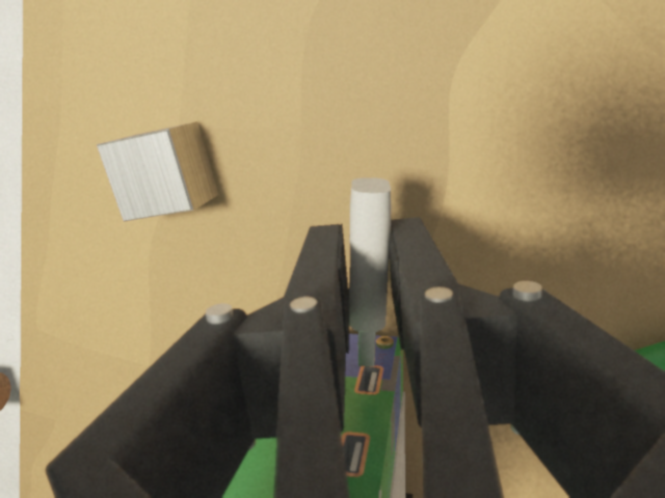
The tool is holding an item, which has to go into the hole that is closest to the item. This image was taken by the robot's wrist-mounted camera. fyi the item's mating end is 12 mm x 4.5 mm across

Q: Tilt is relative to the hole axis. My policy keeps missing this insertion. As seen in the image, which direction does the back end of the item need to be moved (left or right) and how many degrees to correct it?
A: Left, 3 degrees
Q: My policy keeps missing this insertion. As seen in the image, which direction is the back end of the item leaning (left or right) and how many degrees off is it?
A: Right, 3 degrees
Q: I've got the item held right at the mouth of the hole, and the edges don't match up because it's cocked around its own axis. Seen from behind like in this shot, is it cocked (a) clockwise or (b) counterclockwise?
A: b
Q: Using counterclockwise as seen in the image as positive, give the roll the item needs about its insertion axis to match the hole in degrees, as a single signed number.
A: -10
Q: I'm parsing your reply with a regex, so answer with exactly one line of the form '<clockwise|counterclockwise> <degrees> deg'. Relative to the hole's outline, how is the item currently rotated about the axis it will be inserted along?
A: counterclockwise 10 deg
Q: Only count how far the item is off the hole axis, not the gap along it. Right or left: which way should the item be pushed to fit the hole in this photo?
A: It should be pushed to the right.
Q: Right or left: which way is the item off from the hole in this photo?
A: It's off to the left.
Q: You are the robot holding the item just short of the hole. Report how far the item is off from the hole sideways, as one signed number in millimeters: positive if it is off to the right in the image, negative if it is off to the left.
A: -0.9 mm
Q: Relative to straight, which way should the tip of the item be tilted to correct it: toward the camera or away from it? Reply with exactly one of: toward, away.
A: toward
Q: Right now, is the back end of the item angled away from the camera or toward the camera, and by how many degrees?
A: Toward the camera, 2 degrees
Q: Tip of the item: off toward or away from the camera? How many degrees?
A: Away, 2°
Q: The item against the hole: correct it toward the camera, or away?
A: away
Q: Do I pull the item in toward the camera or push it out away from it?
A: Push it out away from the camera, 2.2 mm.
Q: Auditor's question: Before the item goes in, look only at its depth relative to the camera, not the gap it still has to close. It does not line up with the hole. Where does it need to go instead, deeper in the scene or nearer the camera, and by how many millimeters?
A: Deeper in the scene, 2.2 mm
